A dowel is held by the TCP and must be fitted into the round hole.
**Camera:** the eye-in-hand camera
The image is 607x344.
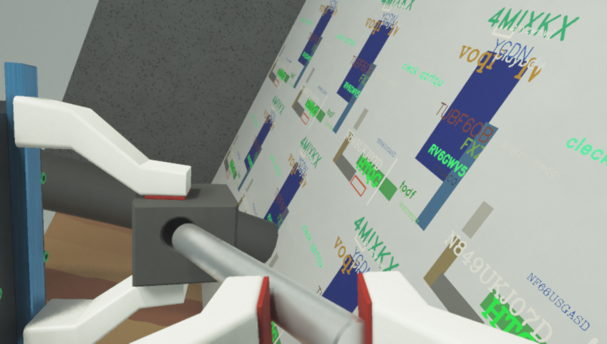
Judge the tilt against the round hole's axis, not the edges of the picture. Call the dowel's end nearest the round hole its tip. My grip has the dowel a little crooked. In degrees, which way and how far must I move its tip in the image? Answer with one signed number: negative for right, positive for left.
-21°
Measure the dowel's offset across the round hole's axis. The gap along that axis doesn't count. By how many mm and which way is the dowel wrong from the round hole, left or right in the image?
2.2 mm right
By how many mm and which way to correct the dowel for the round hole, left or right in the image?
2.2 mm left
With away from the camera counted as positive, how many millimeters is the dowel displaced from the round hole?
0.7 mm
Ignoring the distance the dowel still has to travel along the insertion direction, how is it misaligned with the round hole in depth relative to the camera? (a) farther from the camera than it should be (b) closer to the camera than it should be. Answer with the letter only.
a
